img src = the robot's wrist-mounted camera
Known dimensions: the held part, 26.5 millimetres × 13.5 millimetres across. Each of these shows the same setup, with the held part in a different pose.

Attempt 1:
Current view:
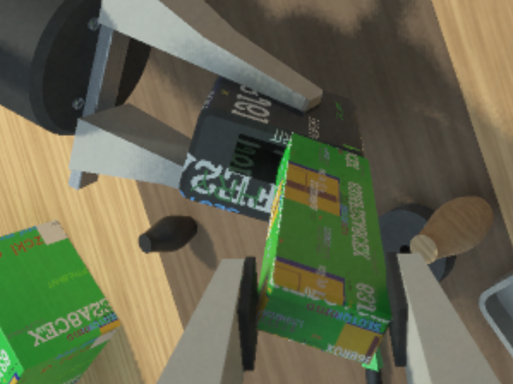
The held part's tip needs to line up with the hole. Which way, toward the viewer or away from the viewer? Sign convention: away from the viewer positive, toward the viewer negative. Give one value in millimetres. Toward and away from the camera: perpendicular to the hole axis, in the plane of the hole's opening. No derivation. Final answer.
1.8
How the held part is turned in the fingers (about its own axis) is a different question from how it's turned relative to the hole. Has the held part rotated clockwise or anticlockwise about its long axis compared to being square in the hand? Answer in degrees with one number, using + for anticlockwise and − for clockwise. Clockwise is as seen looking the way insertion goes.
-22
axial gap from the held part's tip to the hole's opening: 0.6 mm

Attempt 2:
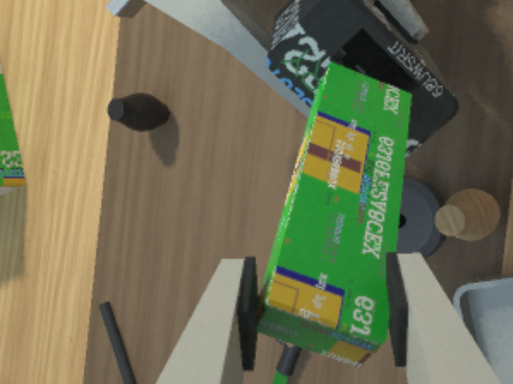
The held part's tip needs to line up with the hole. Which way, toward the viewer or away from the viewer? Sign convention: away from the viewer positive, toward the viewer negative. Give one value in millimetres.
-2.6
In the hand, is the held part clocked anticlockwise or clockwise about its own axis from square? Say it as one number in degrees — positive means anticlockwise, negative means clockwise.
-21
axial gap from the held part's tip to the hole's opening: 5.7 mm

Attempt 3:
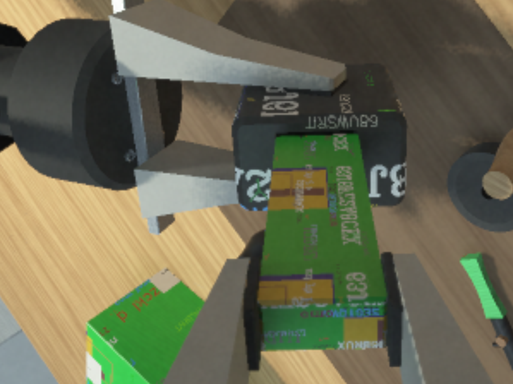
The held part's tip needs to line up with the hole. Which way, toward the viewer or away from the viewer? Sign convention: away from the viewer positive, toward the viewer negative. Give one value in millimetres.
0.0
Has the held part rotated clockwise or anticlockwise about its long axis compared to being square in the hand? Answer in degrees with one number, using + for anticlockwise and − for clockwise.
0
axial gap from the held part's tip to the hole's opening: 1.5 mm

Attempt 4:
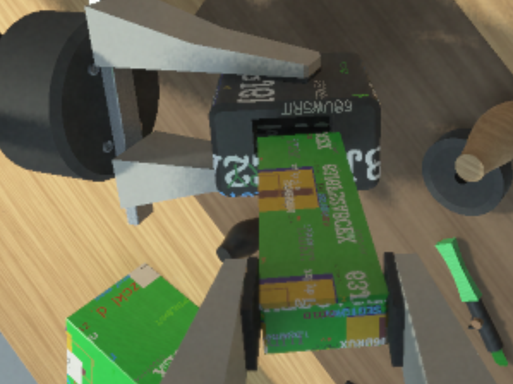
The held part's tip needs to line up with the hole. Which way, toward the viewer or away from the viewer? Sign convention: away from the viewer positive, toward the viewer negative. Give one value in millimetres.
-2.4
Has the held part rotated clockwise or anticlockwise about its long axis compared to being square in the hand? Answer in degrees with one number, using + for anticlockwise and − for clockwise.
0
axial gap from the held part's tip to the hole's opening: 7.6 mm

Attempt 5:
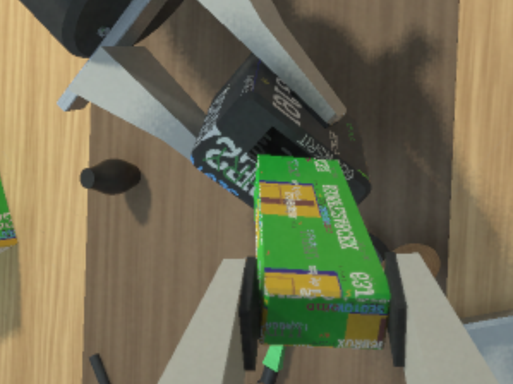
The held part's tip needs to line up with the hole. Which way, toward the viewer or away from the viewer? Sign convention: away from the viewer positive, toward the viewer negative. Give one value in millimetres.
-0.2
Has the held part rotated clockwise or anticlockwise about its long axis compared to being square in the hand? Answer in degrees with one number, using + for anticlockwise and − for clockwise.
-9
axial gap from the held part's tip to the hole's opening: 8.1 mm

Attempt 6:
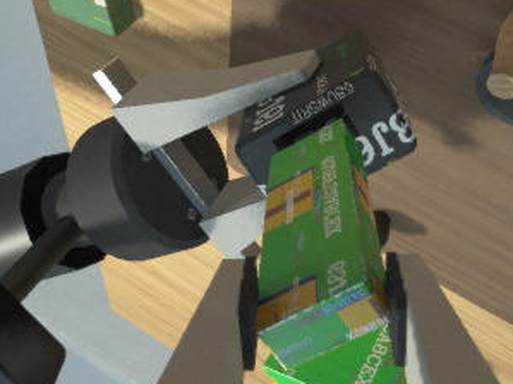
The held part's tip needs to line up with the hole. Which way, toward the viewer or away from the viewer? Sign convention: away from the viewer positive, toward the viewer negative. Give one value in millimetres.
0.1
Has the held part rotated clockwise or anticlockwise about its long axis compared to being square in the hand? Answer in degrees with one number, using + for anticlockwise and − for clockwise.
29
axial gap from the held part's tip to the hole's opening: 11.8 mm

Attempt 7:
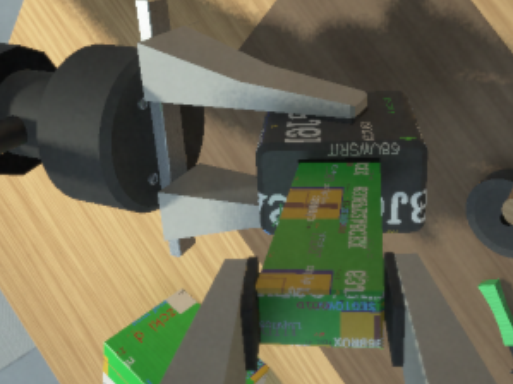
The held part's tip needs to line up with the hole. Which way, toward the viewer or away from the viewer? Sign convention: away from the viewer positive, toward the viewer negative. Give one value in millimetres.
-0.1
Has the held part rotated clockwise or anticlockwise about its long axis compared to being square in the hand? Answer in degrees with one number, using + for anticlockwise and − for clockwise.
0
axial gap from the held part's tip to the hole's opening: 2.5 mm

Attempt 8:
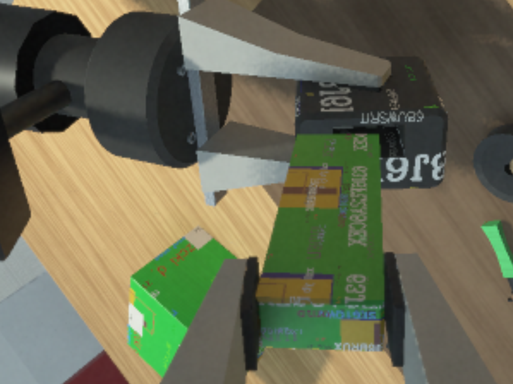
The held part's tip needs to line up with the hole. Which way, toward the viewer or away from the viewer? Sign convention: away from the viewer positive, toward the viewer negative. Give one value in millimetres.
14.9
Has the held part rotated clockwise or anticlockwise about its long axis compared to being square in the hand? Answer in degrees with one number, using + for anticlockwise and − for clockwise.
0
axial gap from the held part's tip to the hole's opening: 30.1 mm
